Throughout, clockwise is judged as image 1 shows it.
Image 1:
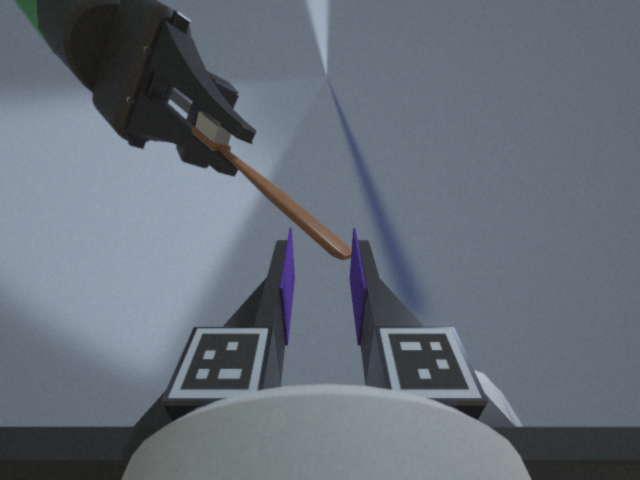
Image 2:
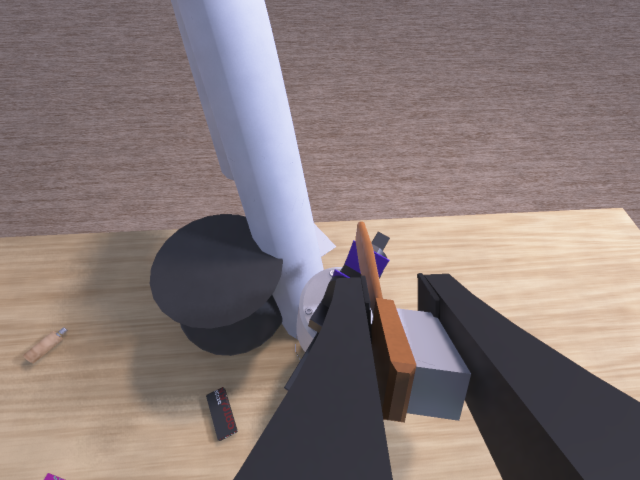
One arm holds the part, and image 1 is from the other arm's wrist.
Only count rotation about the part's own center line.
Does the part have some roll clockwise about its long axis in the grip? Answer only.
no
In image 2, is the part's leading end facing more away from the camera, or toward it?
away
